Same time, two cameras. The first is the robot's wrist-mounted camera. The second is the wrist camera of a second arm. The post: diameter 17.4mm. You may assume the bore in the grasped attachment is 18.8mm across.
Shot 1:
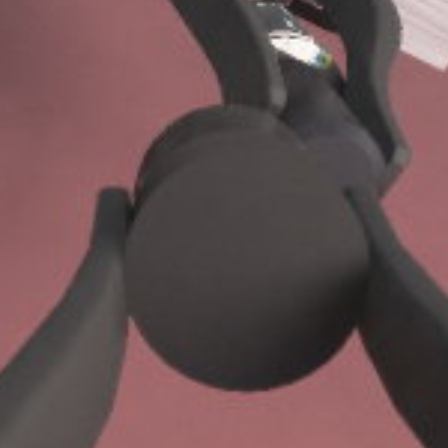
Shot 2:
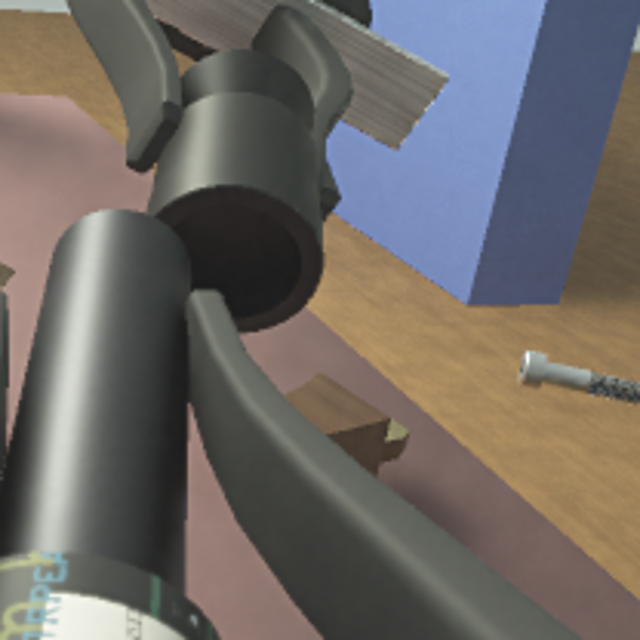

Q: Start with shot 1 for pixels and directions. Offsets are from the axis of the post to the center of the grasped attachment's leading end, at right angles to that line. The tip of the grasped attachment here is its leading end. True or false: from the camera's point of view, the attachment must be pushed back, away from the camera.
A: True

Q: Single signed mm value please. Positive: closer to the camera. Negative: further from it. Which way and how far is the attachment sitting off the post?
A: 6.3
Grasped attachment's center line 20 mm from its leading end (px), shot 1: [234, 225]
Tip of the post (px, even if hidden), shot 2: [121, 263]
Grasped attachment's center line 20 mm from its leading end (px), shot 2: [235, 186]
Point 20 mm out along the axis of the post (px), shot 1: [350, 222]
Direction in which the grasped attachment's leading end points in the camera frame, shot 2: [-0.18, 0.55, -0.82]
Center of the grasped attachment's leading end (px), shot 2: [230, 263]
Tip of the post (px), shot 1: [328, 181]
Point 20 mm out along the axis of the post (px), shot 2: [130, 191]
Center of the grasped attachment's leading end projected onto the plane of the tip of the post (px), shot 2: [231, 310]
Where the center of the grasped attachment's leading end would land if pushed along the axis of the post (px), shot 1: [222, 173]
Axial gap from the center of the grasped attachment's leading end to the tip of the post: 11.7 mm

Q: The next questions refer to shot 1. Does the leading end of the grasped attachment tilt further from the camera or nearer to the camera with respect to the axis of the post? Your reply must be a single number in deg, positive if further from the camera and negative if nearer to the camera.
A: 5
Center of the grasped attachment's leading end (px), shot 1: [226, 195]
